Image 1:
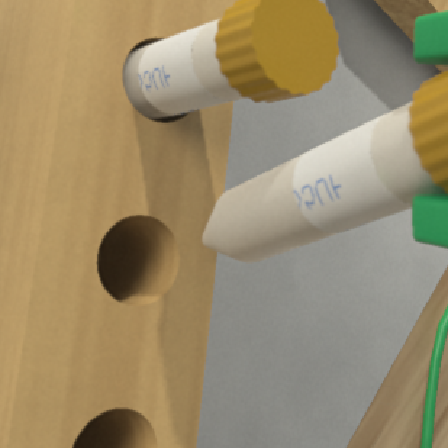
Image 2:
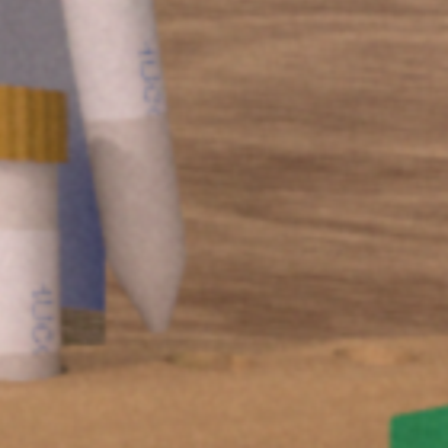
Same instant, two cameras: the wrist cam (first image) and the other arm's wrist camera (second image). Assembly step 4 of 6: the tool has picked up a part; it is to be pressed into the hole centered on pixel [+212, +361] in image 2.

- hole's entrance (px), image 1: (139, 260)
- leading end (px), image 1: (210, 239)
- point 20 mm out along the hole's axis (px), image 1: (208, 260)
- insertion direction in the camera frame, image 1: [-0.68, 0.10, 0.73]
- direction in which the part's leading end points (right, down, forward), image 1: [-0.65, 0.30, 0.70]
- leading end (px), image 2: (159, 329)
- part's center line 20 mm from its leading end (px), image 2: (138, 197)
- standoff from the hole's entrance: 3.0 mm
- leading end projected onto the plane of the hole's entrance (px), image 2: (158, 348)
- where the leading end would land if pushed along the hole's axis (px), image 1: (200, 239)
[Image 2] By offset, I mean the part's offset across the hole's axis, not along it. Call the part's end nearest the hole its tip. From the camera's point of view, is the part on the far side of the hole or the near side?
The far side
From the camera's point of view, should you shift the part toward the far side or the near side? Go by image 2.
The near side
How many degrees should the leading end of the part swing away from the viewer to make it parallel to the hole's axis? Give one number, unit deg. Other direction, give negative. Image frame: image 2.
-7
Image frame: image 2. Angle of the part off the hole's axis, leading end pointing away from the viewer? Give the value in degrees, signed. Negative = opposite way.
+7
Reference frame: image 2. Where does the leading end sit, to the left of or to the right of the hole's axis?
left
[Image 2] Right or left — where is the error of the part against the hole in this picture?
Left
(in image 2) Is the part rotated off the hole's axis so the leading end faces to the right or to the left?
right
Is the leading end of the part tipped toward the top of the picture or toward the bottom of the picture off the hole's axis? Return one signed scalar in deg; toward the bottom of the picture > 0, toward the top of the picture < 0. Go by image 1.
+12
